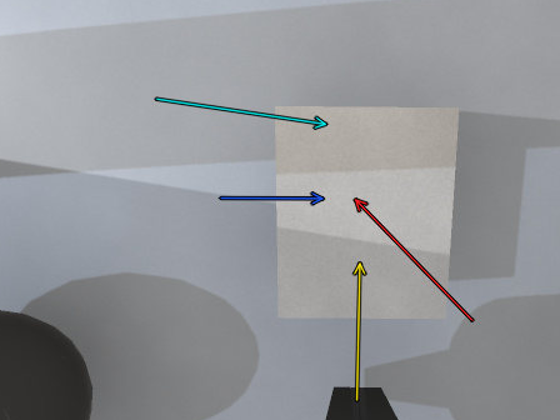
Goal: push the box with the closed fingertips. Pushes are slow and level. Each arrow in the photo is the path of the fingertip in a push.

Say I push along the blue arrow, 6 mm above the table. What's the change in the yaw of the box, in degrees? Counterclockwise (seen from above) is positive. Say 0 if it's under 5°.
0
